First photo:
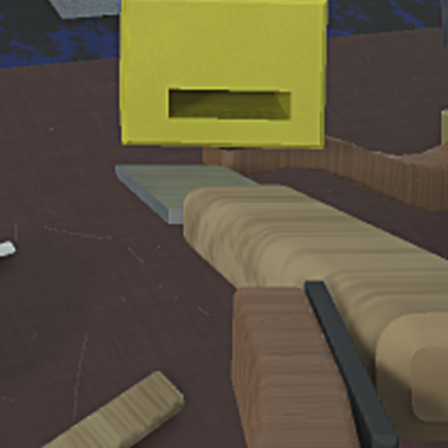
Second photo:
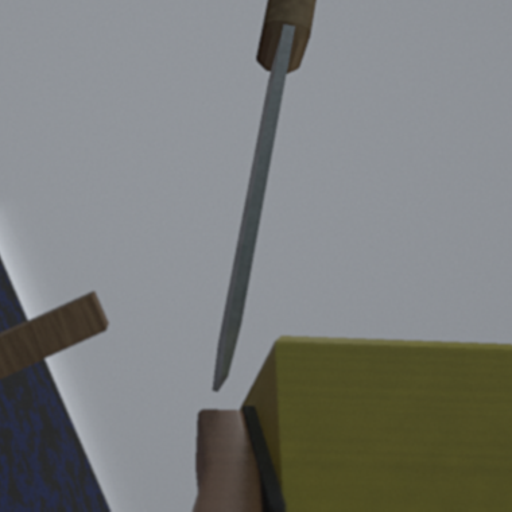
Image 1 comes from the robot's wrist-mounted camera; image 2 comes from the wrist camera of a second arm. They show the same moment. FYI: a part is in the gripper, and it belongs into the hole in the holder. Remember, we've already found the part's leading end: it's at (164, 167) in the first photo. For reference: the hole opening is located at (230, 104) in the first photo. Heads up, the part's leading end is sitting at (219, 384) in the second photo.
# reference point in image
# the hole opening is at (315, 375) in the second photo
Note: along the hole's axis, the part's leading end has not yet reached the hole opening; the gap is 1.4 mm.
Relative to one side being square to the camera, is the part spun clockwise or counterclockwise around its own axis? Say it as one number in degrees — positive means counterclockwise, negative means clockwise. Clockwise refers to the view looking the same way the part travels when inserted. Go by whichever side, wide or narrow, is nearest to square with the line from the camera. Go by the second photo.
3.1
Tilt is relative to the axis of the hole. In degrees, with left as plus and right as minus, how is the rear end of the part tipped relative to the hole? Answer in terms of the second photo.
-11.8°
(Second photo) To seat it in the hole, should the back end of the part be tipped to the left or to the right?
left
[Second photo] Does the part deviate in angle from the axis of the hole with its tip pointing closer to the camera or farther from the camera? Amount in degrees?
Farther, 4.9°
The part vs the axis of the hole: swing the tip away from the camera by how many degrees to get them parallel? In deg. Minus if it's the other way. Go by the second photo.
-4.9
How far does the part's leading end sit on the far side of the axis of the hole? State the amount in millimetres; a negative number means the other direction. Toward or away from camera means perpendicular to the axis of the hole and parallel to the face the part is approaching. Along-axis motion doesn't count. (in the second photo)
10.9
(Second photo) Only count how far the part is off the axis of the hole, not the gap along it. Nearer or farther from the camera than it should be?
farther
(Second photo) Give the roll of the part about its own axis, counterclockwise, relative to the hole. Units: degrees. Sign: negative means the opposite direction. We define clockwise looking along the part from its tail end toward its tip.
0.0
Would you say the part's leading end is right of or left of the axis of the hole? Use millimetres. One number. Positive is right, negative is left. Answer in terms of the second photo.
-14.6
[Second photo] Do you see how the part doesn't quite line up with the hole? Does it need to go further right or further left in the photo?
It needs to go further right.
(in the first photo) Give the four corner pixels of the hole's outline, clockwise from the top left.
(169, 88), (291, 91), (290, 120), (168, 117)
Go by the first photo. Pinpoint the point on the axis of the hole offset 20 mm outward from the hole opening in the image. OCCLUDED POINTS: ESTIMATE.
(242, 131)
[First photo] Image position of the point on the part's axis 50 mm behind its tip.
(218, 202)
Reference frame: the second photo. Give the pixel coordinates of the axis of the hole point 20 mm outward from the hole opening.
(305, 247)
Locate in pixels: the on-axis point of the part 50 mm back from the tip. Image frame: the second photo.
(269, 115)
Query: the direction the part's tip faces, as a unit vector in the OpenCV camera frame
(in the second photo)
[-0.22, 0.87, -0.43]
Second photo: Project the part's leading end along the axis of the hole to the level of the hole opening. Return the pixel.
(219, 393)
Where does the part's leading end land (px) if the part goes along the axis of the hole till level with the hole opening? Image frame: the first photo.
(164, 165)
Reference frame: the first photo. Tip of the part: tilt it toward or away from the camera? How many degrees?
Toward, 8.5°
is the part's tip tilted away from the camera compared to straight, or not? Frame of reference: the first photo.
yes
